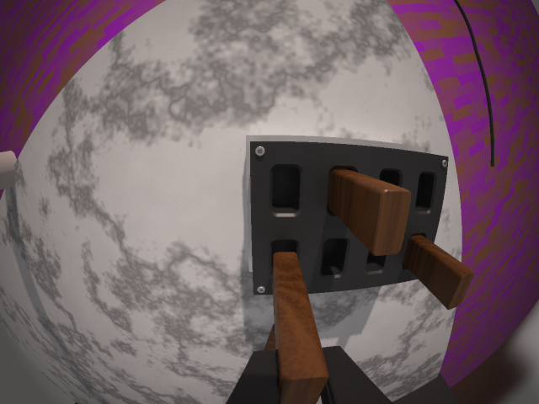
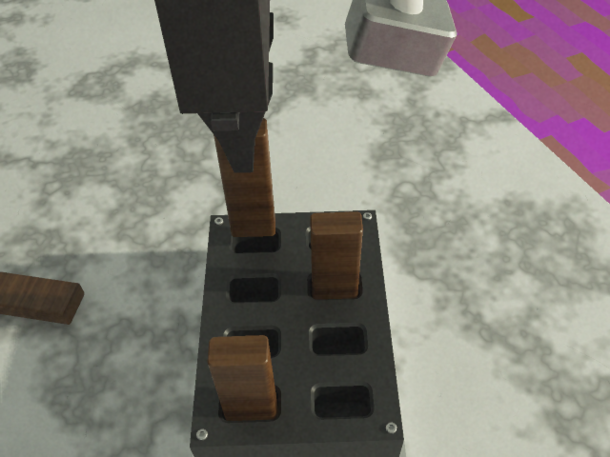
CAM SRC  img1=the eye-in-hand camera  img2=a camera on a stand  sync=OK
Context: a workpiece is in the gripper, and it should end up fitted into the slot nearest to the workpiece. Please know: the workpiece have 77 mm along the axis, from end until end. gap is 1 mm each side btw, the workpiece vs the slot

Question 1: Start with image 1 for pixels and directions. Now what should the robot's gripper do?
It's lined up and straight, so guide it straight in.
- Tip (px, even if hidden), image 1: (284, 270)
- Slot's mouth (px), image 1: (284, 261)
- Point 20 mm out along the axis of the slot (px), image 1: (287, 279)
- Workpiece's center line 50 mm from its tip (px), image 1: (293, 335)
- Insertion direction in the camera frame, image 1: [0.00, -0.26, 0.97]
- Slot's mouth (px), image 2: (255, 240)
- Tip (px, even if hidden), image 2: (253, 227)
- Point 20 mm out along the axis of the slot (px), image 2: (252, 218)
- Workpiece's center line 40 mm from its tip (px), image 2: (247, 180)
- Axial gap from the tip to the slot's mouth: 11 mm
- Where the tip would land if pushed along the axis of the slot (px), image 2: (255, 239)
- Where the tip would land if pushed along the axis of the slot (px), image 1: (283, 261)
